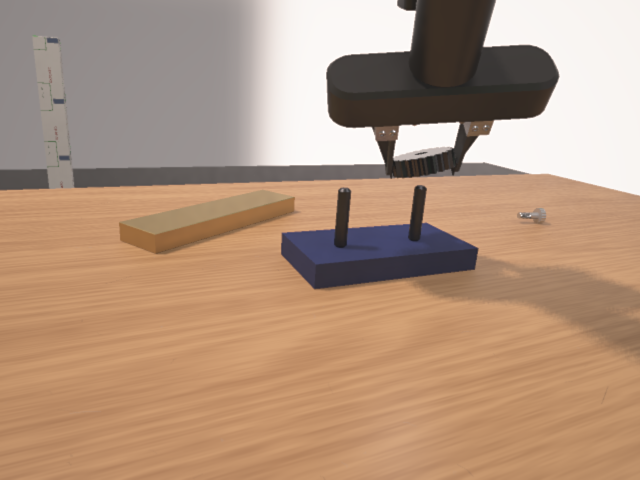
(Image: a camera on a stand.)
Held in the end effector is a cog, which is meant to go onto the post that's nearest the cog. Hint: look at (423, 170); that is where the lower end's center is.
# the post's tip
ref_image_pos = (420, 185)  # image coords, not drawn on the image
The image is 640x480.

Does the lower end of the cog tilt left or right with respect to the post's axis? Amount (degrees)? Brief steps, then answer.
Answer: Lower end at (423, 170)
10 mm back along its center line: (422, 159)
If it were straight, that would be at (425, 158)
The difference has a component of 3.4 px left
At about 1.21 px/mm, that's 3.4 / 1.21 = 2.8 mm
Its rear end leans asin(2.8 / 10) = 16° that way, so its lower end points right
Final answer: right, 16 deg

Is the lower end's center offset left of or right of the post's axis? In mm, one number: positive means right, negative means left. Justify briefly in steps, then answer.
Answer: Lower end at (423, 170), post at (420, 185)
Gap along the axis ≈ 12.9 mm
Pushed straight on, it lands at (421, 185)
Its miss has a component of 1.0 px right
Scale that way ≈ 1.19 px/mm
Offset = 1.0 / 1.19 = 0.8 mm
Final answer: +0.8
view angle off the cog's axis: 80 deg
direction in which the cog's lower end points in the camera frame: [0.21, 0.94, 0.26]
